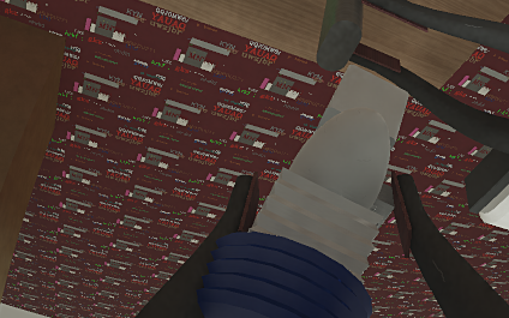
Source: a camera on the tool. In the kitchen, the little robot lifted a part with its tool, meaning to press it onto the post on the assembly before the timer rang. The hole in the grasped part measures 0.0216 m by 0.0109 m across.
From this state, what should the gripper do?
Swing the part's rear end 12 deg to the right and 4 deg further from the camera, pivoting on its leading end. Roll it 4 deg clockwise, as seen from its rear end. Shift the part 8.6 mm to the left and 7.9 mm nearer to the camera. Then guide it straight on.

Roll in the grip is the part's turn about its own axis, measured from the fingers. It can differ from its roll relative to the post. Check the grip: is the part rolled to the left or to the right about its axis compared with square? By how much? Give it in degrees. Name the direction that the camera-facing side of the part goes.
Right, 21 deg

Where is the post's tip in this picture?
(338, 46)

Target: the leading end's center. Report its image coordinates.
(360, 114)

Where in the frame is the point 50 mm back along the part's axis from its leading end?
(308, 238)

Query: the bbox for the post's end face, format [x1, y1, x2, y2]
[316, 20, 361, 71]

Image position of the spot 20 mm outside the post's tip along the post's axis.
(334, 83)

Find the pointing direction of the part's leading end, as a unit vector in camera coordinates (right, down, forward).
[0.27, -0.52, 0.81]

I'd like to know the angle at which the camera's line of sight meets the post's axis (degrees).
34 deg

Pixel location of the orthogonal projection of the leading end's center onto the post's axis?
(333, 91)

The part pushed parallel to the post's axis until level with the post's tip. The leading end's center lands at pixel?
(362, 68)
